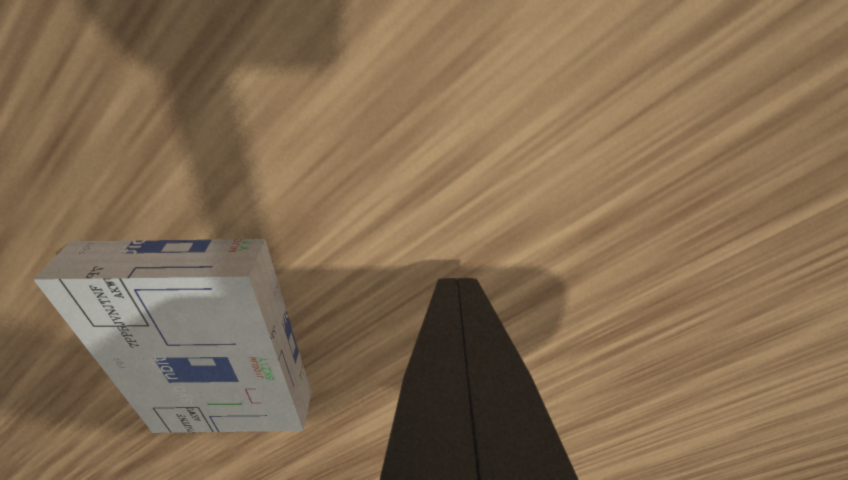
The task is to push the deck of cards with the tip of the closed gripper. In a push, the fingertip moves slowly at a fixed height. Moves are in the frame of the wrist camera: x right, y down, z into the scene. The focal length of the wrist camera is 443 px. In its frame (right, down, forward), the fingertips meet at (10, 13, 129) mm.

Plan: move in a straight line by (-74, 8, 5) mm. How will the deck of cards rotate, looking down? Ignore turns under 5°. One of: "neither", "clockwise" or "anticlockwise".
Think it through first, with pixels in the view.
The push goes from (456, 283) to (212, 306).
In the view, it goes mostly left.
The center of mass is at (201, 348). Projected to the push's height, it's at (198, 355).
The push's line passes above the center of mass.
Pushing left, above the center of mass, turns it counterclockwise.
Answer: anticlockwise

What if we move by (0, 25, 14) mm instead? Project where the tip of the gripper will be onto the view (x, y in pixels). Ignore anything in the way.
(453, 356)

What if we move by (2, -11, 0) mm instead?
(464, 245)

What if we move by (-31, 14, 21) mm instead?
(360, 319)
